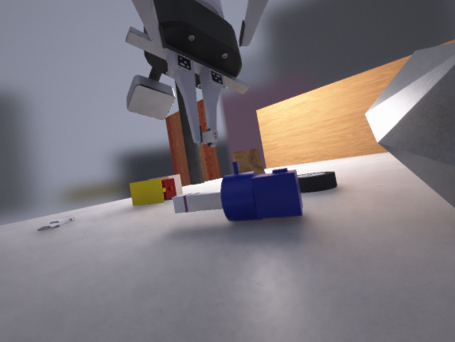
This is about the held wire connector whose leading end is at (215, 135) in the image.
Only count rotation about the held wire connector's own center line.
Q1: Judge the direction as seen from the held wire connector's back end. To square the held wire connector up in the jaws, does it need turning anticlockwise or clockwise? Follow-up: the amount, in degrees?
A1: anticlockwise, 18°
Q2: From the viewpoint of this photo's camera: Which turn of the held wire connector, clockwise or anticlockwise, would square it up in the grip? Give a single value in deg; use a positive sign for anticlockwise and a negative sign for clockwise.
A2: -18
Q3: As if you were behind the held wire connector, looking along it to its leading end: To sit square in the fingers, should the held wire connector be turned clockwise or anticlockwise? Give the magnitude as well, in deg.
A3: anticlockwise, 18°
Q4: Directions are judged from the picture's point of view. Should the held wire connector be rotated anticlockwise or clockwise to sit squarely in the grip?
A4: clockwise
